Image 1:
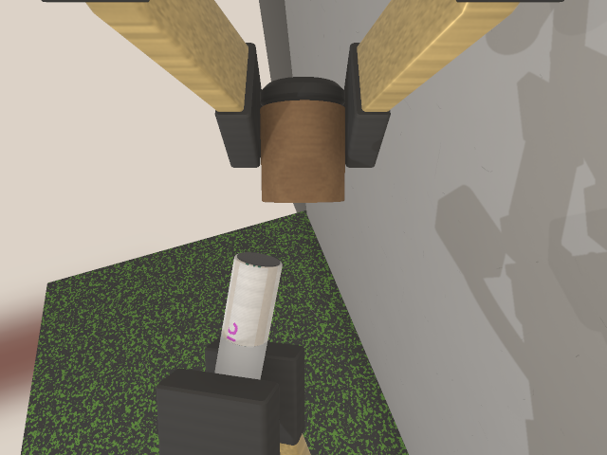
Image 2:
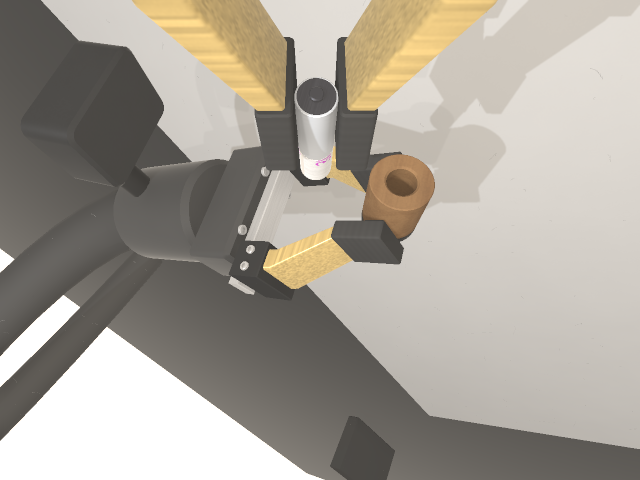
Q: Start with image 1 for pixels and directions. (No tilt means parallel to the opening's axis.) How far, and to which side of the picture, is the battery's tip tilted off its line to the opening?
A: 11° to the right
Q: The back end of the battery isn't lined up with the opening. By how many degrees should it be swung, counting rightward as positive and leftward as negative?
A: +11°
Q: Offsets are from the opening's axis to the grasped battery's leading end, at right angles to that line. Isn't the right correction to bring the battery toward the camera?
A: No
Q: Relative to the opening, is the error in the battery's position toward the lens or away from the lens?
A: Toward the lens
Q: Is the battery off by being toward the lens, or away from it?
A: Toward the lens, 29.9 mm.
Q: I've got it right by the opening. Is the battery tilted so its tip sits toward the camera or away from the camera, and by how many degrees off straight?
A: Tip toward the camera, 5°
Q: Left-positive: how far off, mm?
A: 11.2 mm
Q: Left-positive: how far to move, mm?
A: -11.2 mm
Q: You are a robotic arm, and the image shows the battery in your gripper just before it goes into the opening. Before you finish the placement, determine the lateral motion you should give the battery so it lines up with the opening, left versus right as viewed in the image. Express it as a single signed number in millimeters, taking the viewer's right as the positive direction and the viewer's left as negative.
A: +11.2 mm
